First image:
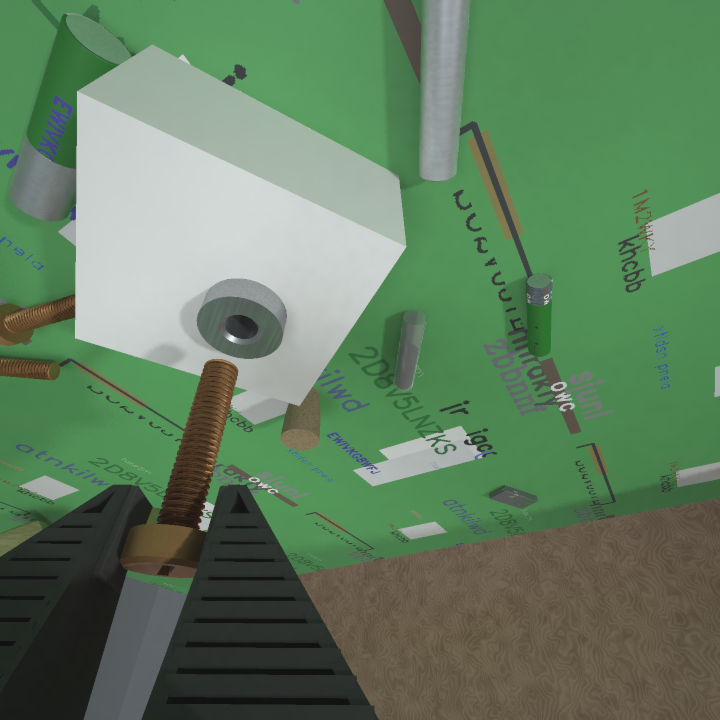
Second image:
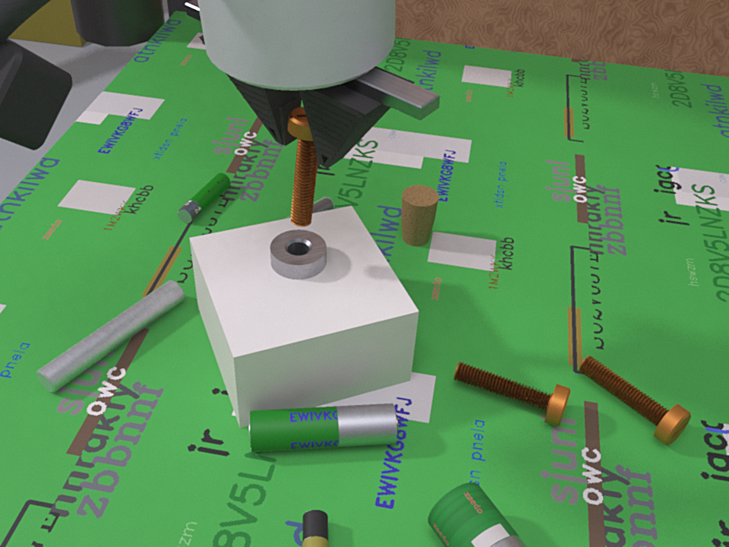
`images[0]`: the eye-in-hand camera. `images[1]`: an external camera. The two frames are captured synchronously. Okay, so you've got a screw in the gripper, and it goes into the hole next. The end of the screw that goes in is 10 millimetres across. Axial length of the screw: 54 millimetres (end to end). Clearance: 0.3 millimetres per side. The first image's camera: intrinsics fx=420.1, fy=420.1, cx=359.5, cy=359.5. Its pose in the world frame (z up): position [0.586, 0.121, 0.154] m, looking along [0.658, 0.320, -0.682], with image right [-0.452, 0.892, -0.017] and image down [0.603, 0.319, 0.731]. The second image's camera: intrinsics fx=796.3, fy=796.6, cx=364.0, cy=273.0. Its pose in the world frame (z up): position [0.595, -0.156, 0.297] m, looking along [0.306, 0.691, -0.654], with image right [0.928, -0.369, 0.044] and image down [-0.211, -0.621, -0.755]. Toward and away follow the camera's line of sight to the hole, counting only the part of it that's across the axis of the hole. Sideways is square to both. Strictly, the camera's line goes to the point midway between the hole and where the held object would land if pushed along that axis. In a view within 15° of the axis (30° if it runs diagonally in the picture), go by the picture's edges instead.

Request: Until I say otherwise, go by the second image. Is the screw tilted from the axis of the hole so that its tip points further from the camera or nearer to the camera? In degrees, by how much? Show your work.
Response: Tip at [301, 221]
30 mm back along its center line: [306, 164]
If it were straight, that would be at [300, 166]
The difference has a component of 2.6 px further from the camera
At about 1.26 px/mm, that's 2.6 / 1.26 = 2.1 mm
Its tail end leans asin(2.1 / 30) = 4° that way, so its tip points nearer to the camera
=> Nearer, 4°
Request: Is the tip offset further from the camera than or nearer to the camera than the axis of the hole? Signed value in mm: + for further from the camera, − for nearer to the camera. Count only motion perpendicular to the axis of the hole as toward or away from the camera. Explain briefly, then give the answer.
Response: The second image: tip at [301, 221], hole at [298, 246]
The first image: tip at [221, 367], hole at [240, 330]
Let g be the gap along the axis, d the offset away from the second image's camera, and s the offset to the right in the second image
s ≈ 1.4 mm
In the second image it looks 11.8 mm out along the axis: 0.78 g + 0.63 d = 11.8
In the first image it looks -1.9 mm across the axis (right is positive): 0.93 d - 0.36 s = -1.9
Solving: g = 16.3 mm, d = -1.5 mm
=> -1.5
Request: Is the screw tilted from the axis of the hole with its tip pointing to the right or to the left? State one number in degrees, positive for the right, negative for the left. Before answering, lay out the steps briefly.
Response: Tip at [301, 221]
30 mm back along its center line: [306, 164]
If it were straight, that would be at [300, 166]
The difference has a component of 6.1 px to the right
At about 2.28 px/mm, that's 6.1 / 2.28 = 2.7 mm
Its tail end leans asin(2.7 / 30) = 5° that way, so its tip points to the left
=> -5
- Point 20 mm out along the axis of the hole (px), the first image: [225, 377]
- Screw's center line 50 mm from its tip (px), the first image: [170, 551]
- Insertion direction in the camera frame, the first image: [0.02, -0.73, 0.68]
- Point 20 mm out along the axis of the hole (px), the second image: [297, 213]
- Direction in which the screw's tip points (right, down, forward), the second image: [-0.13, 0.80, 0.59]
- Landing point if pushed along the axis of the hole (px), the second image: [301, 248]
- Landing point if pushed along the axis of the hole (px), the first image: [234, 329]
